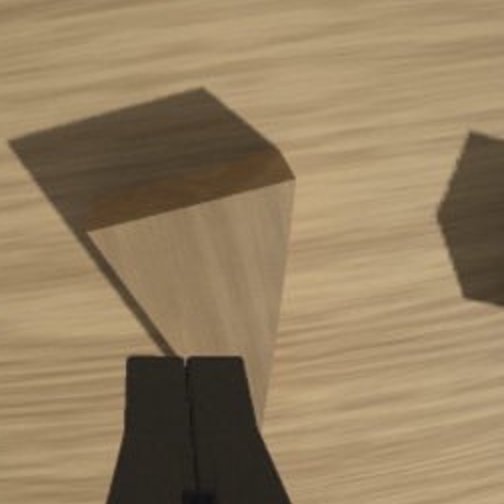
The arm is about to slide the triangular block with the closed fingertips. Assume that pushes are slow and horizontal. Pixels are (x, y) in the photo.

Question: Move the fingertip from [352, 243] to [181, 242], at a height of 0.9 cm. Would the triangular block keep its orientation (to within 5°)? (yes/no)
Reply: no
